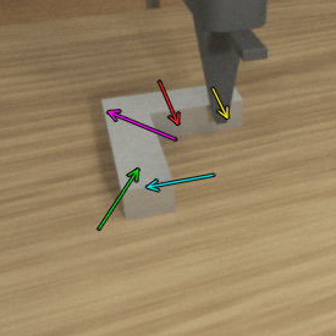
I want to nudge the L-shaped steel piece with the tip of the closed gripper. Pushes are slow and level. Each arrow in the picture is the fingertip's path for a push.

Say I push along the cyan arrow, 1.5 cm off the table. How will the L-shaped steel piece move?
It slides, and turns clockwise by about 10° (seen from above).
